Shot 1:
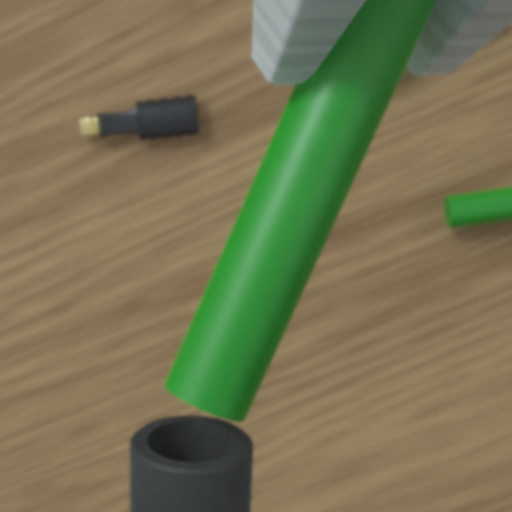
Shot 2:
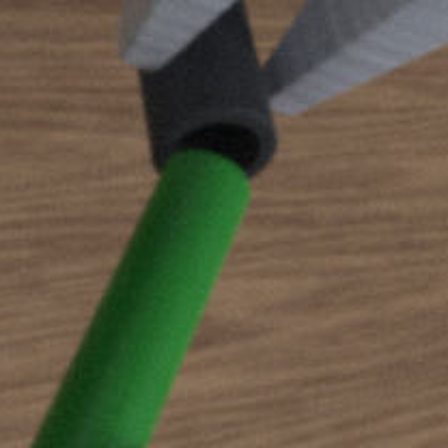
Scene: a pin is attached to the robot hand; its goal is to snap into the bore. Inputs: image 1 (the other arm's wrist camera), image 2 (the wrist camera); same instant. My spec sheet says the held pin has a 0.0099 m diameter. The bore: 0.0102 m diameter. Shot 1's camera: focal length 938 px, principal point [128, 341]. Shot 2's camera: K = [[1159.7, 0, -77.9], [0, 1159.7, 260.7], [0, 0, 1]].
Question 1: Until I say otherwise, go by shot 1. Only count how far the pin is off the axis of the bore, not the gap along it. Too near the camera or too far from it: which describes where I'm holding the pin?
Too far from it.

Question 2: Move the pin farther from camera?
No

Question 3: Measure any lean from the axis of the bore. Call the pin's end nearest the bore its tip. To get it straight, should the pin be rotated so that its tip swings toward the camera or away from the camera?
Away from the camera

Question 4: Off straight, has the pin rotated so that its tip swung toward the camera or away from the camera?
Toward the camera

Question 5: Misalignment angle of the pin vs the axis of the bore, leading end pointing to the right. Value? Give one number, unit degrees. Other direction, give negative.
-22

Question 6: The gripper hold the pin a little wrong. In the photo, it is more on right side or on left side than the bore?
Right side

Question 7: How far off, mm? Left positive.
-1.4 mm
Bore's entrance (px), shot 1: [191, 440]
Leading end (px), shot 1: [204, 402]
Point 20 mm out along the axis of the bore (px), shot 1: [194, 271]
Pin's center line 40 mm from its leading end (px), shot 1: [356, 62]
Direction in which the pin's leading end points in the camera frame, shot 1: [-0.39, 0.91, 0.16]
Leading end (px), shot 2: [206, 184]
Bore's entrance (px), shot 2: [214, 153]
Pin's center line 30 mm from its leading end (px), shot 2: [110, 398]
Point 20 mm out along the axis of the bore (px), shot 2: [243, 298]
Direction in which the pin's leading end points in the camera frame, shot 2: [0.44, -0.73, 0.53]
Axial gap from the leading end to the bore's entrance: 4.5 mm
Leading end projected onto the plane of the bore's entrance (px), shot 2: [200, 154]
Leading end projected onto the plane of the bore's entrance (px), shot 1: [203, 437]
